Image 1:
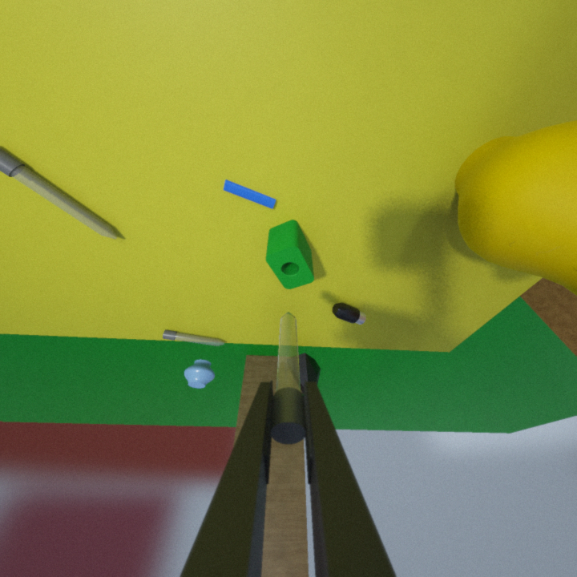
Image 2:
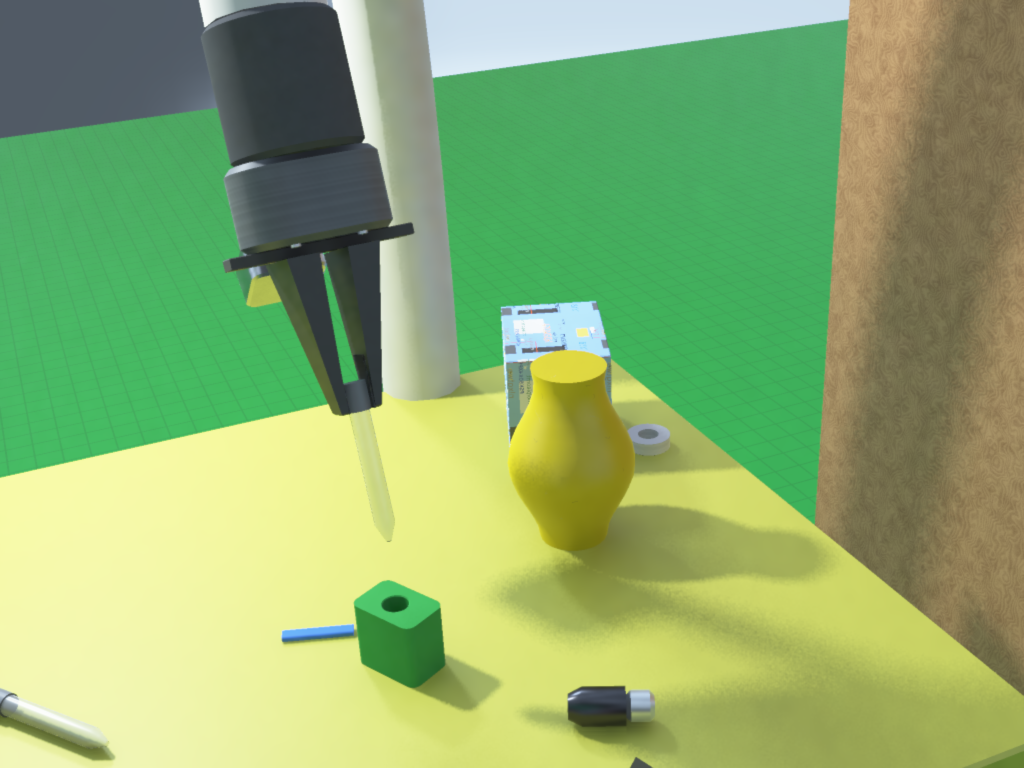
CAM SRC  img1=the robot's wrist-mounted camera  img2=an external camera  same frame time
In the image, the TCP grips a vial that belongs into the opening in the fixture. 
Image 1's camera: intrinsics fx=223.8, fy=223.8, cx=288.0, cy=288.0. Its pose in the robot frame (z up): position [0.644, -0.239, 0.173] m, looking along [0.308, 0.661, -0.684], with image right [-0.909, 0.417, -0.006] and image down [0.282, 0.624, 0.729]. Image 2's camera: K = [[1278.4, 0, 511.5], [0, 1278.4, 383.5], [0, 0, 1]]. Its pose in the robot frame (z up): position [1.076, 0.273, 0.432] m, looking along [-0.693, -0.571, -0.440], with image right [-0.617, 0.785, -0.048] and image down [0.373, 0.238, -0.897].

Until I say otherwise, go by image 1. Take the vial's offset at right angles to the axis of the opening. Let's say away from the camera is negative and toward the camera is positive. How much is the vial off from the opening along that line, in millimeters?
-4.0 mm
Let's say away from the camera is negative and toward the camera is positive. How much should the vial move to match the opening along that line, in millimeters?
+4.0 mm
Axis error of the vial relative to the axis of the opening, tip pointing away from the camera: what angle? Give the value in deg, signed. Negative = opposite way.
21.9
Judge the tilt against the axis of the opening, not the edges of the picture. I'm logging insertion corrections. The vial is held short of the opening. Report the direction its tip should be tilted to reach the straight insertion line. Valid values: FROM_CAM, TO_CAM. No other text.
TO_CAM
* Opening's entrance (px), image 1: [290, 269]
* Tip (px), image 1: [288, 313]
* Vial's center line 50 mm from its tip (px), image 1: [288, 366]
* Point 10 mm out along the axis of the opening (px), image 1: [290, 278]
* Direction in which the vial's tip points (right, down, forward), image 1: [0.00, -0.42, 0.91]
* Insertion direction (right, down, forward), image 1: [0.01, -0.73, 0.68]
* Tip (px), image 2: [389, 541]
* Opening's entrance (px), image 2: [395, 603]
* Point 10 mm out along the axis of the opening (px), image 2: [393, 587]
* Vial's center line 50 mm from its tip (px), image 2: [367, 445]
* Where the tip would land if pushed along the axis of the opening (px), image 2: [396, 608]
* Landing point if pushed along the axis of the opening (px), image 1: [288, 273]
